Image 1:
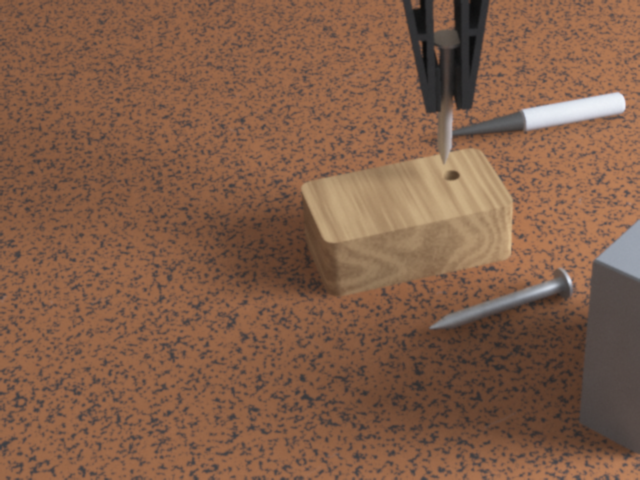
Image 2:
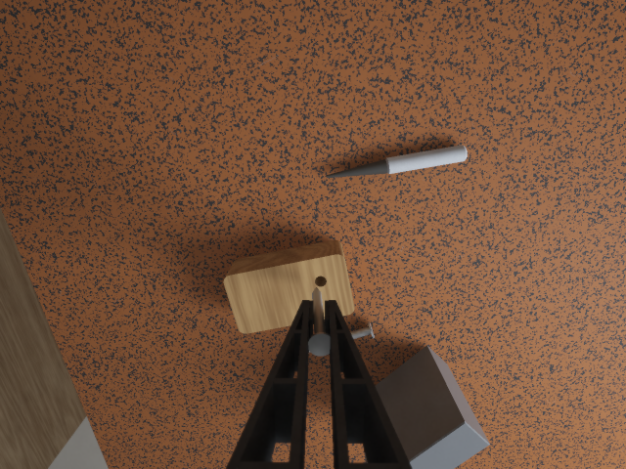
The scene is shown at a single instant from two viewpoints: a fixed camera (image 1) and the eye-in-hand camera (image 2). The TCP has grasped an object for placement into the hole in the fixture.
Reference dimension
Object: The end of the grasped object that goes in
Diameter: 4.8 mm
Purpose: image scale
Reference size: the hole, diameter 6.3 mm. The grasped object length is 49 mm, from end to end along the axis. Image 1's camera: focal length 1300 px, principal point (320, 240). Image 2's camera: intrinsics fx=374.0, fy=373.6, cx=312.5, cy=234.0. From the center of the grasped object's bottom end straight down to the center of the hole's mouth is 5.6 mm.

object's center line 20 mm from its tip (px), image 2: (317, 307)
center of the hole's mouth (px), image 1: (450, 175)
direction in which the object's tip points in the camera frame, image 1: [0.04, 0.78, 0.63]
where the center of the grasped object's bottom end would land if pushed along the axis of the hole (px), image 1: (444, 177)
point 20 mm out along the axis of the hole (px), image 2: (321, 299)
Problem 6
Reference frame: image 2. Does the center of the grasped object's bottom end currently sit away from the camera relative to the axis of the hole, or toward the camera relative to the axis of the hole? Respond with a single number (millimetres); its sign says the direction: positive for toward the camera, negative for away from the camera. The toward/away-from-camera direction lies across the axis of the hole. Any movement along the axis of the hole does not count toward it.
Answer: -1
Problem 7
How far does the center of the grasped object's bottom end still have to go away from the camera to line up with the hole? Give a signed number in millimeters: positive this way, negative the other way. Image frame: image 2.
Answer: -1
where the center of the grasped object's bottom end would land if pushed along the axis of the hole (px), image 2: (316, 282)
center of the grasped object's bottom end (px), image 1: (443, 164)
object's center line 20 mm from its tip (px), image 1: (445, 114)
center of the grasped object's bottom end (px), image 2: (316, 287)
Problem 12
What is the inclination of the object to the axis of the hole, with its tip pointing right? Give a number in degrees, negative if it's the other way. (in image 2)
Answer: -1
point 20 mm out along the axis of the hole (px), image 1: (450, 126)
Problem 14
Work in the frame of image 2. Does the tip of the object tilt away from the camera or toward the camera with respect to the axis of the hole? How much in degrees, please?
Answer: 1° toward
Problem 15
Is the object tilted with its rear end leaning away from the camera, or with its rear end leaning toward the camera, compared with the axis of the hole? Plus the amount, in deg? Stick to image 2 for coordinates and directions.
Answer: 1° away
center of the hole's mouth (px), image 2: (320, 281)
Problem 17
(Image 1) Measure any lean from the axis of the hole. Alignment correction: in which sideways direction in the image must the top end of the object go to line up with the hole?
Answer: Left
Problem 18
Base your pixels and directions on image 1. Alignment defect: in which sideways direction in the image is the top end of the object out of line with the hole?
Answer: Right
